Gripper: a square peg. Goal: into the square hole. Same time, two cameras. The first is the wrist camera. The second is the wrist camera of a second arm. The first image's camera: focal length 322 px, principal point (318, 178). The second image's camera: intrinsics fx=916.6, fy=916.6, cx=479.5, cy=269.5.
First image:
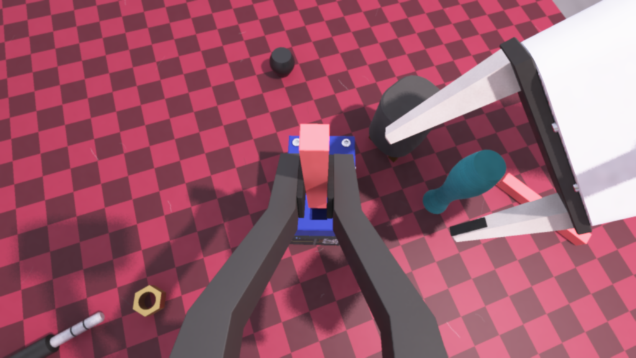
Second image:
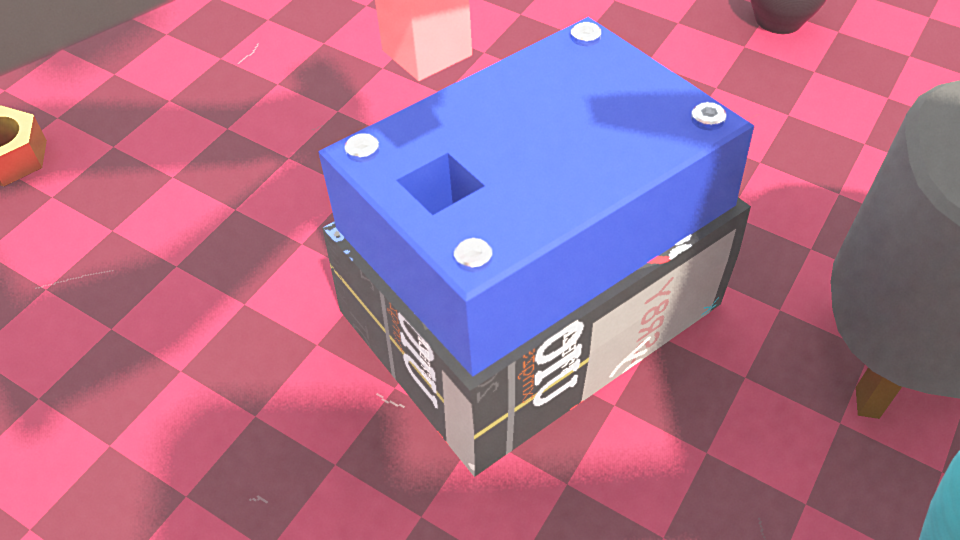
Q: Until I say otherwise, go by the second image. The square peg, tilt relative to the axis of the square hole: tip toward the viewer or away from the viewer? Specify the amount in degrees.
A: 0°

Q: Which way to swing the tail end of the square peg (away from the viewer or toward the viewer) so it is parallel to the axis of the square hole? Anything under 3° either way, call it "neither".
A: neither

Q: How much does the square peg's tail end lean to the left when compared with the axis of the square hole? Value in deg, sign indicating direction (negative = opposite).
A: 0

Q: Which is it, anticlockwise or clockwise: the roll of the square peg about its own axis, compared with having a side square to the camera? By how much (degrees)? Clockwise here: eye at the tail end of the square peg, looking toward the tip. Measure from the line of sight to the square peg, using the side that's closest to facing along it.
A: anticlockwise, 31°
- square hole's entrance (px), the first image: (318, 211)
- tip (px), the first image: (317, 199)
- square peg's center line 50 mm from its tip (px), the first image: (315, 162)
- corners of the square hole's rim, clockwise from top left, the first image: (310, 202), (327, 202), (327, 220), (309, 219)
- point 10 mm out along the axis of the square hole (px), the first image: (318, 206)
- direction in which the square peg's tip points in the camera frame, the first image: [0.01, 0.33, 0.94]
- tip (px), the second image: (427, 53)
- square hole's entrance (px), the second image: (440, 183)
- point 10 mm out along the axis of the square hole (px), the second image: (435, 135)
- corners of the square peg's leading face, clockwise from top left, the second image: (382, 51), (434, 27), (472, 56), (418, 82)
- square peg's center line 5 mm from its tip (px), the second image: (424, 23)
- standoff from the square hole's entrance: 25 mm
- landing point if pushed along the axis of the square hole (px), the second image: (440, 182)
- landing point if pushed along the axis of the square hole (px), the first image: (318, 211)

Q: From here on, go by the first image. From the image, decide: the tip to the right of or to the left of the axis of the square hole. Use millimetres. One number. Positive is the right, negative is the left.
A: 0
